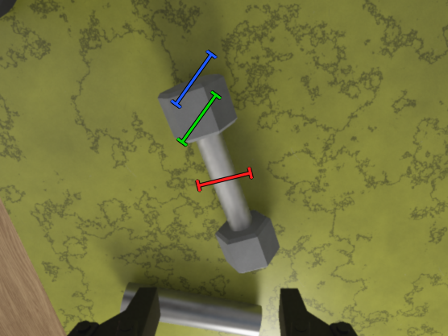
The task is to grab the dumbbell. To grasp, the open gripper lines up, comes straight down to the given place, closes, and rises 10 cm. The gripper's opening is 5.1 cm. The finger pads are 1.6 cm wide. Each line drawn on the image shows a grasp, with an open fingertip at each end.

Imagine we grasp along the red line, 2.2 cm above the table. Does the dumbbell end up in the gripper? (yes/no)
yes
